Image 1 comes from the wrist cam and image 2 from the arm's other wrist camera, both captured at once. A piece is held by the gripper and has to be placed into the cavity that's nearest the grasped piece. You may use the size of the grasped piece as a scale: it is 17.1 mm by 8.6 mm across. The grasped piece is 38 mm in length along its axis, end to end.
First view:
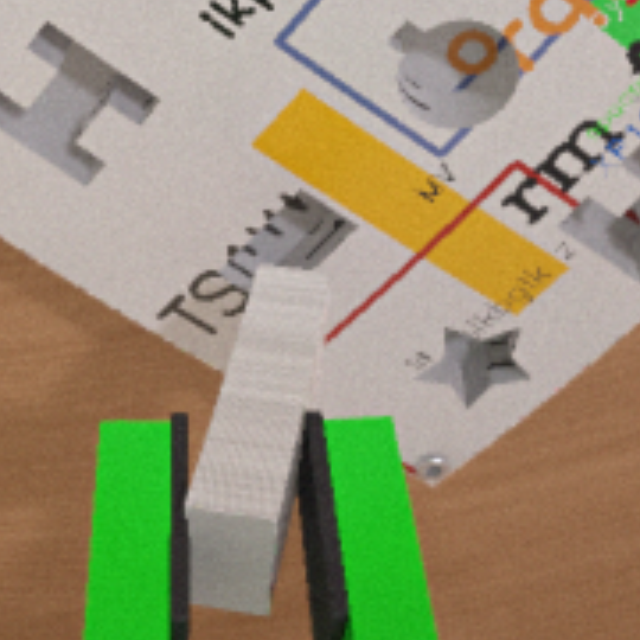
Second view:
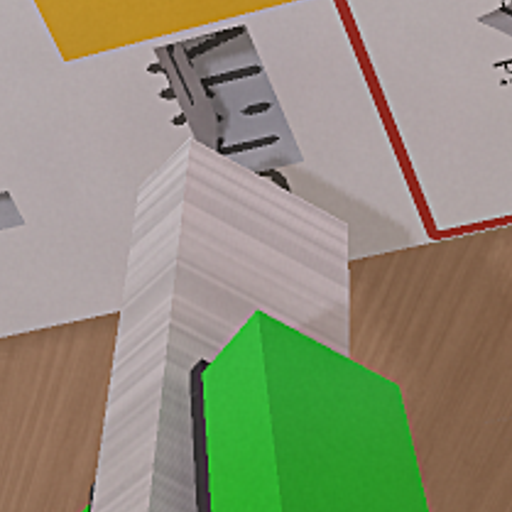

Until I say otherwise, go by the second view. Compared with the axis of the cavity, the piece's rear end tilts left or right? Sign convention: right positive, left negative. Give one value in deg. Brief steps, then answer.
Tip at (242, 205)
10 mm back along its center line: (236, 304)
If it were straight, that would be at (243, 296)
The difference has a component of 7.3 px left
At about 11.88 px/mm, that's 7.3 / 11.88 = 0.6 mm
Its rear end leans asin(0.6 / 10) = 3° that way, so its tip points right
=> -3
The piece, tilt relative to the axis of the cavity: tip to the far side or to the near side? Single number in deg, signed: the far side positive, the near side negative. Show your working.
If it were straight, the piece would be seen about 46° from end-on
It's seen about 52° from end-on
Its rear end leans 52 - 46 = 6° to the far side, so its tip points to the near side
=> -6
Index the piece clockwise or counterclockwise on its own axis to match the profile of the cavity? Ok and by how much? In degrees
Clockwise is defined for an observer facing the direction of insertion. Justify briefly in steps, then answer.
Across its tip, its midline runs from (164, 162) to (319, 246)
Matched to the cavity, that would run from (210, 141) to (273, 265)
So it's rolled about 36° counterclockwise
=> 36° clockwise
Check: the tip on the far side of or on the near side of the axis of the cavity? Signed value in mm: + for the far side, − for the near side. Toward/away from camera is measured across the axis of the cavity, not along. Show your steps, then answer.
The second view: tip at (242, 205), cavity at (229, 105)
The first view: tip at (291, 321), cavity at (286, 250)
Let g be the gap along the axis, d the offset away from the second view's camera, and s the offset to the right in the second view
s ≈ 1.2 mm
In the second view it looks 8.5 mm out along the axis: 0.67 g + 0.74 d = 8.5
In the first view it looks 1.1 mm across the axis (right is positive): -0.83 d + 0.56 s = 1.1
Solving: g = 13.3 mm, d = -0.5 mm
=> -0.5
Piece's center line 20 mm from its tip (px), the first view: (262, 438)
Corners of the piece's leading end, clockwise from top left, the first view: (258, 263), (331, 272), (321, 374), (253, 365)
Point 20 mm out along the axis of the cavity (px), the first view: (280, 352)
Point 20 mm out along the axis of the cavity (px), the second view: (229, 267)
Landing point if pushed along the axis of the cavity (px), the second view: (242, 102)
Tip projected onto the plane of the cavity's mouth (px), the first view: (294, 255)
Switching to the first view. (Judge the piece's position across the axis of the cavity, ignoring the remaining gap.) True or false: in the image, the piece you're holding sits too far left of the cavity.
False
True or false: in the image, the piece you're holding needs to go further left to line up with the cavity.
True
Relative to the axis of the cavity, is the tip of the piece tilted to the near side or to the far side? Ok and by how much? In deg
0°
